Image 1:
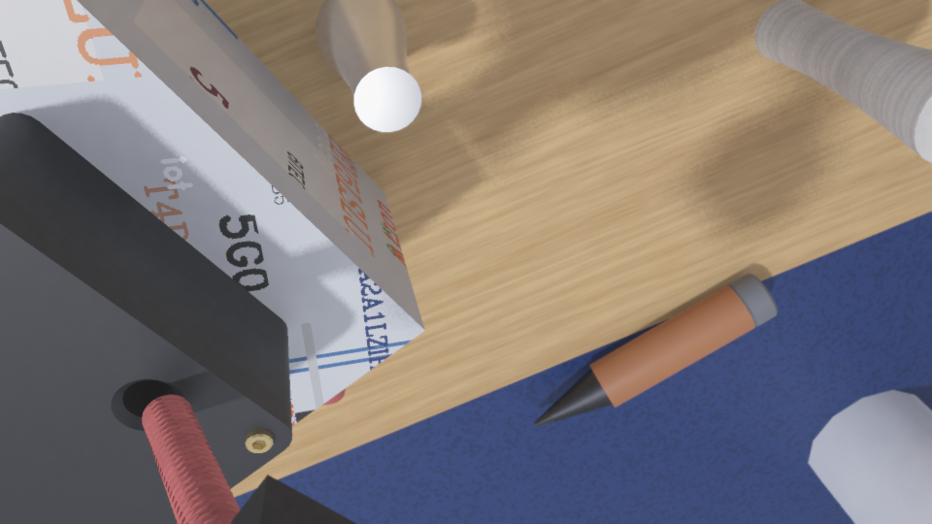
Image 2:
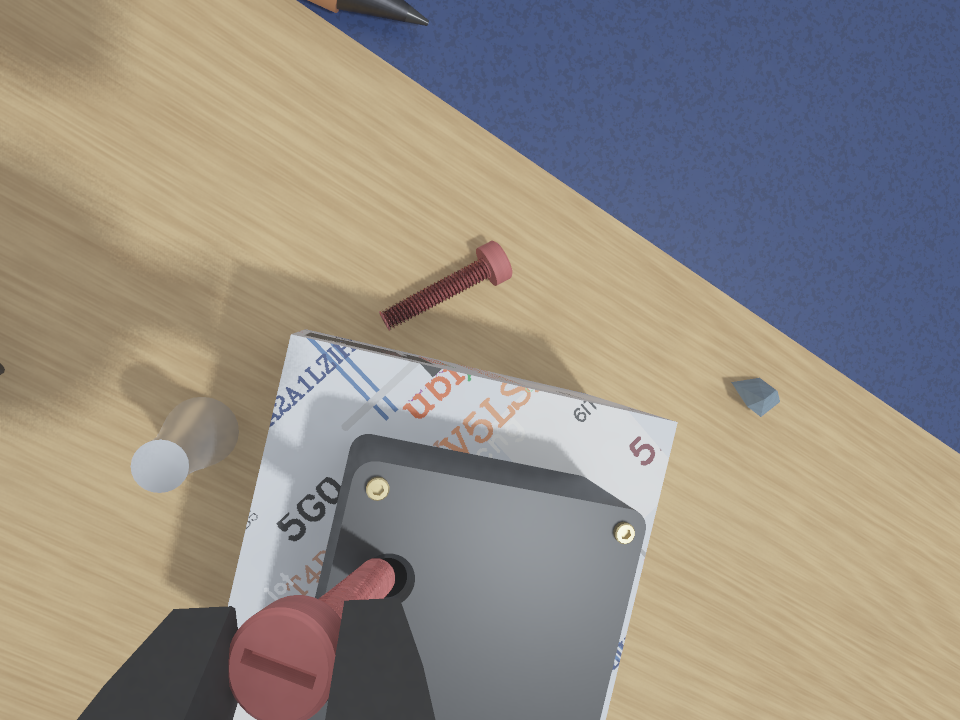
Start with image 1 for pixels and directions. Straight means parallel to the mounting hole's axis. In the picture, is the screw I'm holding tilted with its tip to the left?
Yes
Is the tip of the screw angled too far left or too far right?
Too far left
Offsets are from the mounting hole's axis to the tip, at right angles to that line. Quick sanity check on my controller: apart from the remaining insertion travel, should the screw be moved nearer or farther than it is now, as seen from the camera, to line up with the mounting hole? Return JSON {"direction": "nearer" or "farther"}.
{"direction": "farther"}
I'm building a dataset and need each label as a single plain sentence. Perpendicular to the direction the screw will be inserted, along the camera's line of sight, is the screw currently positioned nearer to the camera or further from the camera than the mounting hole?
It is positioned nearer to the camera.
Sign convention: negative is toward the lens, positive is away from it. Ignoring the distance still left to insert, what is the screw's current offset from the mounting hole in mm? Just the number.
-1.3
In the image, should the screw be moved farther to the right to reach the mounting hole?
No
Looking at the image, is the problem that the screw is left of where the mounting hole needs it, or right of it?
It's right of it.
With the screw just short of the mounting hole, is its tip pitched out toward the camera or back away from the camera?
Back away from the camera
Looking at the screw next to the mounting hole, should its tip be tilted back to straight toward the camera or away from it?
Its tip should be tilted back toward the camera.
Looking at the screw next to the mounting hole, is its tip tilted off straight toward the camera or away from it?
Its tip is tilted off away from the camera.
